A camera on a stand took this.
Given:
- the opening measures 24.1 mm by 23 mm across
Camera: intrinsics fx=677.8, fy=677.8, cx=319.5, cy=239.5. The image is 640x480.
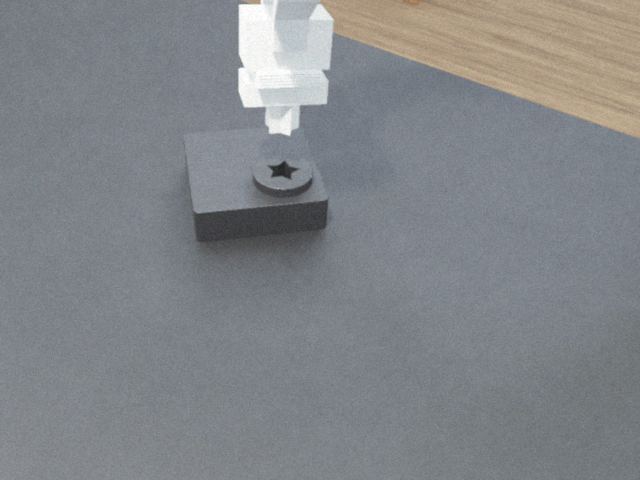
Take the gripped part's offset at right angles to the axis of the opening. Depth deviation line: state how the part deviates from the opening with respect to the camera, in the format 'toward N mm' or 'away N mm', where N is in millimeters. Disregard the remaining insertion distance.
away 8.7 mm
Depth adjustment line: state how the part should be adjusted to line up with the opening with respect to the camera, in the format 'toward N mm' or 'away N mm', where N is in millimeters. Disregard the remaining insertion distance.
toward 8.7 mm
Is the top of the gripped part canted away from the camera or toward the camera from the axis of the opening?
Away
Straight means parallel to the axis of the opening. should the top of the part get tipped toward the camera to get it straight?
yes
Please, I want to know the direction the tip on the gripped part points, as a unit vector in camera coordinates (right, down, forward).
[-0.07, 0.82, 0.57]
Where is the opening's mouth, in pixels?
(282, 170)
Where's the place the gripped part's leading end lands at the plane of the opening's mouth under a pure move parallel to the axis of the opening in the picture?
(280, 163)
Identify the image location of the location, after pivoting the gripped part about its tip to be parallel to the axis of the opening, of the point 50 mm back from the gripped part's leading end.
(282, 62)
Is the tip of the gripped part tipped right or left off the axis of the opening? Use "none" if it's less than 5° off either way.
none
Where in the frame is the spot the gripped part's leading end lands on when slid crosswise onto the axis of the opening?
(283, 135)
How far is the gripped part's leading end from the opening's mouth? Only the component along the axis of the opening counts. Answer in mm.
29.3 mm
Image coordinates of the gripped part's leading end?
(281, 128)
